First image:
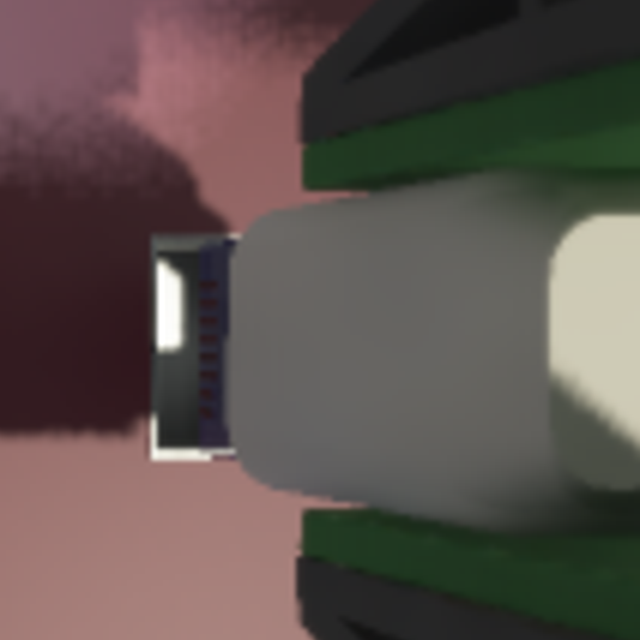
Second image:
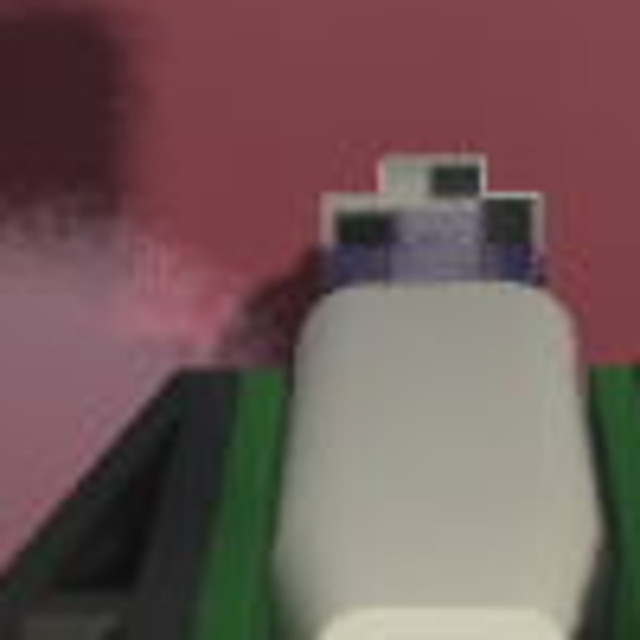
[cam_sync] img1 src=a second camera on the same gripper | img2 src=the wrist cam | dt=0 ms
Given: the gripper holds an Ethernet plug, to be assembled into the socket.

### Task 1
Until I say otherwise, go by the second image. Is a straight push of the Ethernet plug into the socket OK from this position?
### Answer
Yes. It's lined up and straight, so guide it straight in.
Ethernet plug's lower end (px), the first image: (255, 349)
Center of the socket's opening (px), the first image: (216, 346)
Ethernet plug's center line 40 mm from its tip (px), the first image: (540, 351)
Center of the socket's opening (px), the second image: (432, 257)
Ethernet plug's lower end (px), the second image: (435, 300)
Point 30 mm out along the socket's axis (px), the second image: (436, 435)
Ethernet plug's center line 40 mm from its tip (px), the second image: (440, 590)
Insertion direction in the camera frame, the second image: [0.03, -0.27, 0.96]
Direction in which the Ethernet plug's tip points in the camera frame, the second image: [0.03, -0.28, 0.96]
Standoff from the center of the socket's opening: 8.2 mm
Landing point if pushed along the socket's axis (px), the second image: (434, 258)
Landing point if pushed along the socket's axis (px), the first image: (215, 348)
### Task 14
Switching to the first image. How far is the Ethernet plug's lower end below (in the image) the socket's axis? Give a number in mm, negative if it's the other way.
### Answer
+0.1
